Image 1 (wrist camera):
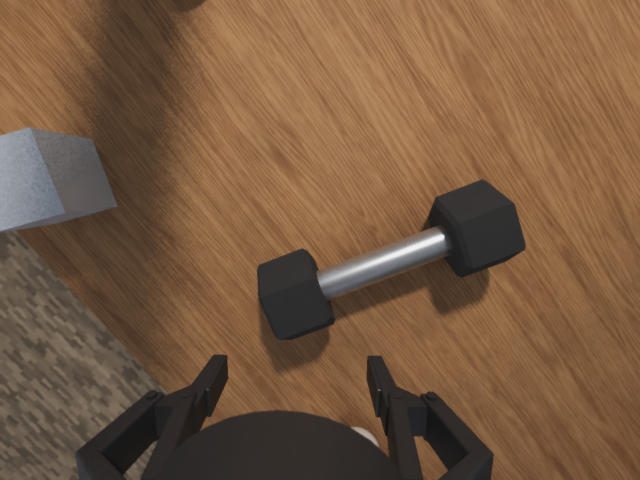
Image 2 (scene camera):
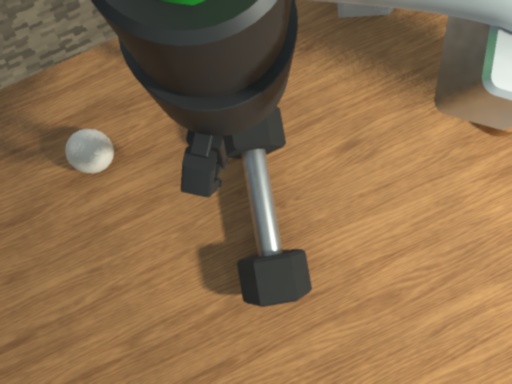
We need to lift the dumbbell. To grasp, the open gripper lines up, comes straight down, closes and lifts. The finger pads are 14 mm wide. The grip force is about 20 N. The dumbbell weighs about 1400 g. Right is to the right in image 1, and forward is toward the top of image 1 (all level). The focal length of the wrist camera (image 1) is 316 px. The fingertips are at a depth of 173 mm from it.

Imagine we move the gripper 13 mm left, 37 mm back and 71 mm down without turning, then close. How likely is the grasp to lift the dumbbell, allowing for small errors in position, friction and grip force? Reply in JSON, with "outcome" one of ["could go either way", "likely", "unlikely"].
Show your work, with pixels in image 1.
Open fingertips: [238, 357] and [334, 357]
Their height above the table: 34 mm
Way in: clear.
Between the pads: nothing. They close 8 mm to the side of it.
Answer: {"outcome": "unlikely"}
